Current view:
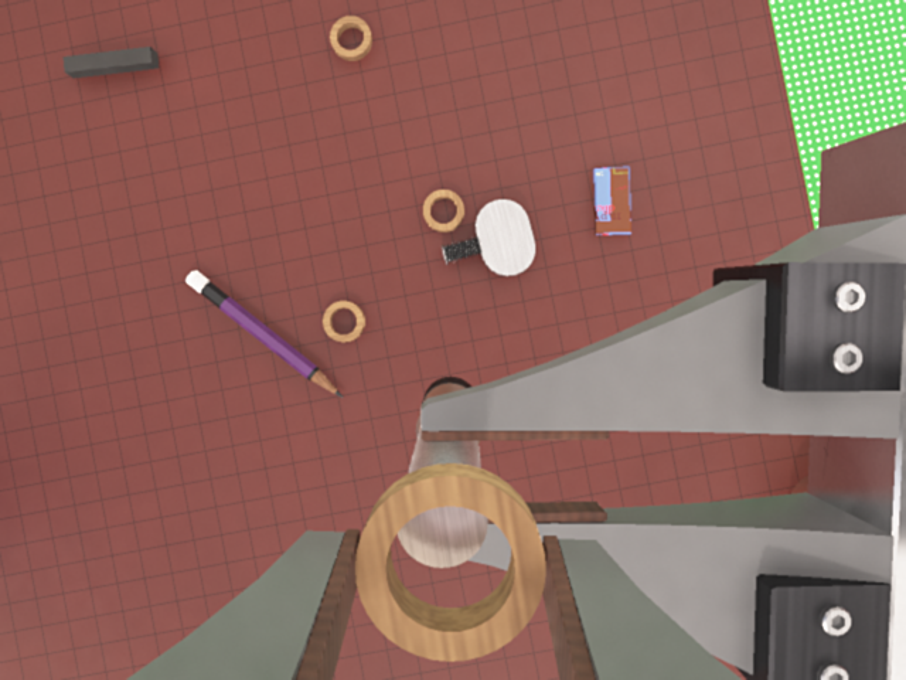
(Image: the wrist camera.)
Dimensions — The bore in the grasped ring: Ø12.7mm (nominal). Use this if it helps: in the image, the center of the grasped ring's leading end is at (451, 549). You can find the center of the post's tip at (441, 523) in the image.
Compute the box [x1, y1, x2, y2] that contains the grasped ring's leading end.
[362, 462, 539, 635]

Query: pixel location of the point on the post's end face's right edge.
(487, 525)

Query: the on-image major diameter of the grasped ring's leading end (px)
177 px

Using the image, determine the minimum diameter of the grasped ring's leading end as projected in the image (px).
172 px

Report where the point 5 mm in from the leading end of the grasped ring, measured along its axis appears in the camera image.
(450, 569)

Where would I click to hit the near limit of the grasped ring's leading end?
(455, 462)

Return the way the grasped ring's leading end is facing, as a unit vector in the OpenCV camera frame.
[0.01, -0.08, 1.00]

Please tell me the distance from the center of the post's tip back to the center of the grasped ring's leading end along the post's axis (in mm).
6.8 mm

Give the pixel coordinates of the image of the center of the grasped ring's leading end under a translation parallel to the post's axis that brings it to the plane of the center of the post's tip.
(451, 527)

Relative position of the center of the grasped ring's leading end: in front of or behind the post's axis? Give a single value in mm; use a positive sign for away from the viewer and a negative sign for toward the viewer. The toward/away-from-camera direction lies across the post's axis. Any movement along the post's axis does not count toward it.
+0.5

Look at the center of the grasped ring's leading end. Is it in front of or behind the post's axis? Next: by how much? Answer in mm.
behind, 0.5 mm

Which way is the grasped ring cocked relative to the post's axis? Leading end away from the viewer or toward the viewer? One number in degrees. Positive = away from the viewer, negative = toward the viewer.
0
